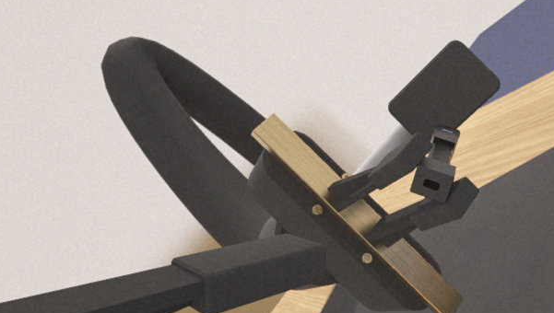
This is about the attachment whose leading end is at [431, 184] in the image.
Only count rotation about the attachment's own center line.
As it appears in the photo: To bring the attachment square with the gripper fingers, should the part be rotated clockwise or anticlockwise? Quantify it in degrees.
Clockwise, 28°
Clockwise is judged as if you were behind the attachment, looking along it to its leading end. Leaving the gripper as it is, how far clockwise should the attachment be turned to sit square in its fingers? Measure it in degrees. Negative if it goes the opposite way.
-28
